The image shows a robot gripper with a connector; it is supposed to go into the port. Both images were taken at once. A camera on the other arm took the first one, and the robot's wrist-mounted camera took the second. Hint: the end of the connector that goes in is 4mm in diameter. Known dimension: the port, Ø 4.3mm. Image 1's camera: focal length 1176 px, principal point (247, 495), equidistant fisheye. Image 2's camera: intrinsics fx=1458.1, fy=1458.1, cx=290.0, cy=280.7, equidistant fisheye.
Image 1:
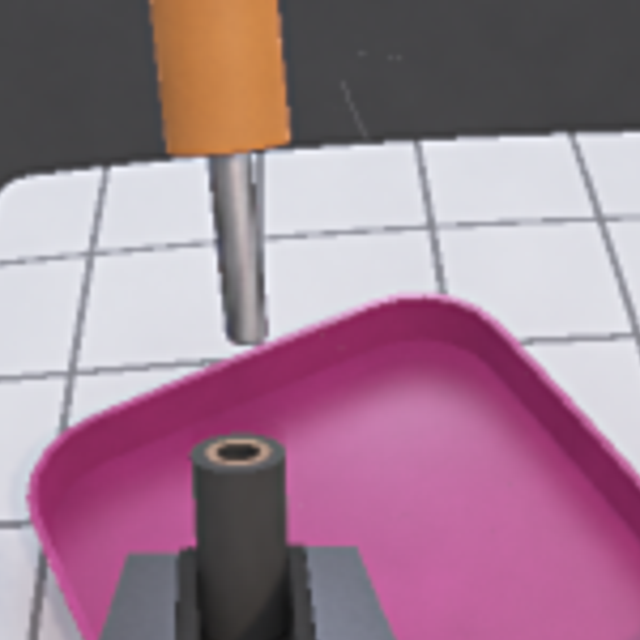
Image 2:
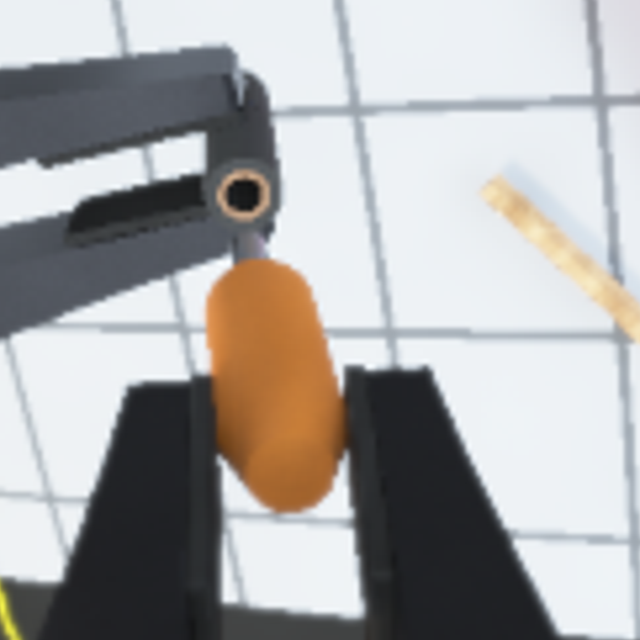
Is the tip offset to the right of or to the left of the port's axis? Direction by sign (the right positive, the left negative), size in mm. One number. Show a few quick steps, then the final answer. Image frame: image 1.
Tip at (248, 341), port at (238, 452)
Gap along the axis ≈ 11.1 mm
Pushed straight in, it lands at (251, 453)
Its miss has a component of 13.1 px to the right
Scale that way ≈ 10.55 px/mm
Offset = 13.1 / 10.55 = 1.2 mm
Answer: 1.2

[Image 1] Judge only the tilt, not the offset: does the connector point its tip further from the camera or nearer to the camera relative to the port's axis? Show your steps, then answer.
If it were straight, the connector would be seen about 71° from end-on
It's seen about 74° from end-on
Its tail end leans 74 - 71 = 3° further from the camera, so its tip points nearer to the camera
Answer: nearer

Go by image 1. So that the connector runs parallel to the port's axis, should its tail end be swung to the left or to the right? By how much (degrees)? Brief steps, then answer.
Tip at (248, 341)
20 mm back along its center line: (226, 123)
If it were straight, that would be at (241, 123)
The difference has a component of 15.0 px to the left
At about 11.58 px/mm, that's 15.0 / 11.58 = 1.3 mm
Its tail end leans asin(1.3 / 20) = 4° that way, so its tip points to the right
Answer: right, 4°
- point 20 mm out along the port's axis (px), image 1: (230, 246)
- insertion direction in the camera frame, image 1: [0.03, 0.90, 0.44]
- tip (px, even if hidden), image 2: (248, 245)
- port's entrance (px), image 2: (244, 195)
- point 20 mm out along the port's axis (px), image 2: (251, 270)
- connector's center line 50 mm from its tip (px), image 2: (291, 473)
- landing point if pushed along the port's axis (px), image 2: (244, 205)
